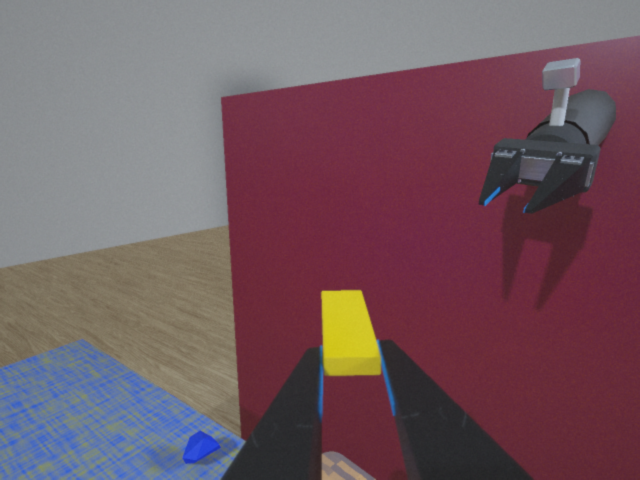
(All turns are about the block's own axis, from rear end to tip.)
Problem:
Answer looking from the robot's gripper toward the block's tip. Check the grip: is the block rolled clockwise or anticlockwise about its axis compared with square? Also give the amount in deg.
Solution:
6 degrees clockwise

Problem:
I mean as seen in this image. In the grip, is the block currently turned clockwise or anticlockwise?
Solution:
Clockwise

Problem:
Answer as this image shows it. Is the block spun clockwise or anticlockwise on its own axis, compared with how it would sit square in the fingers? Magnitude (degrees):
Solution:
6 degrees clockwise

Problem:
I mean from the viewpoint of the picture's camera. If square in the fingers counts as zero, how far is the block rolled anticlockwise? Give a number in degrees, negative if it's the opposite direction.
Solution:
-6
